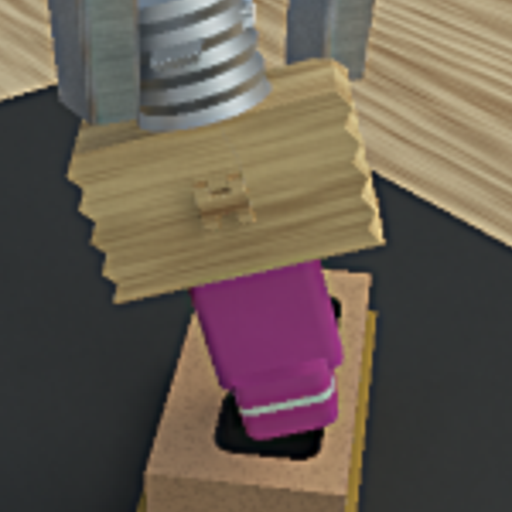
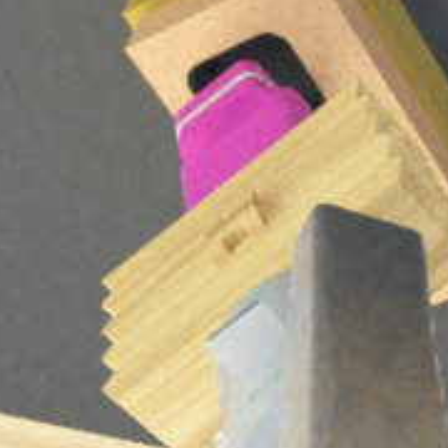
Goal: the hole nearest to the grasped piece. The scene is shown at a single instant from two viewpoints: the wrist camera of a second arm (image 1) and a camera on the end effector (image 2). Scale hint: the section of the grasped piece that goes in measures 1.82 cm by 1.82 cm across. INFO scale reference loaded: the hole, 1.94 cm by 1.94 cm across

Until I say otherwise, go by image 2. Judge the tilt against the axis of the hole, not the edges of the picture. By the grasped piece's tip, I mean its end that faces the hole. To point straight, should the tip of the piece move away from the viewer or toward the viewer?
toward
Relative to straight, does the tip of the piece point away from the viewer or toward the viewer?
away
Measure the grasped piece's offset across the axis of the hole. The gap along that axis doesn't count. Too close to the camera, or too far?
Too far.
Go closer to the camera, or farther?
Closer.
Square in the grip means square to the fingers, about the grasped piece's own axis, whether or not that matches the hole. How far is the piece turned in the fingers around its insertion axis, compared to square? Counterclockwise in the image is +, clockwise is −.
-33°
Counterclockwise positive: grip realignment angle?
+33°
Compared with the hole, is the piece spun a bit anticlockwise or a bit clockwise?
anticlockwise
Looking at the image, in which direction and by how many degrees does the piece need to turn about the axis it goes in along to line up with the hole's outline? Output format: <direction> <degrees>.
clockwise 7
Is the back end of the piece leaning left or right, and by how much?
Right, 12°
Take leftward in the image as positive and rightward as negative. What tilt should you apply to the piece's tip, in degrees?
-12°
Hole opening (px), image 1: (271, 422)
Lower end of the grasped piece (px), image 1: (292, 406)
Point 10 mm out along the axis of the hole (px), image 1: (273, 382)
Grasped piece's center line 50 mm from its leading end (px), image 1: (226, 181)
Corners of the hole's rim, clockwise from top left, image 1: (229, 388), (324, 398), (316, 459), (215, 448)
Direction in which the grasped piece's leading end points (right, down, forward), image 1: [0.27, 0.80, 0.53]
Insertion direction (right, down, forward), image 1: [-0.01, 0.80, 0.60]
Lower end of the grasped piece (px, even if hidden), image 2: (240, 118)
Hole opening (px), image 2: (257, 94)
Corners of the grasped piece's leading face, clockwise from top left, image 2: (171, 116), (247, 55), (307, 121), (233, 179)
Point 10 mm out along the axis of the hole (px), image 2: (250, 124)
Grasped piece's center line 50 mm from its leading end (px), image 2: (280, 269)
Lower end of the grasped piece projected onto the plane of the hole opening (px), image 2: (243, 108)
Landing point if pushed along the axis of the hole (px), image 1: (291, 420)
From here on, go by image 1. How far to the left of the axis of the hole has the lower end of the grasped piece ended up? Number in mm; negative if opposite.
-4.0
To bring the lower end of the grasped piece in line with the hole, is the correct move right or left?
Left
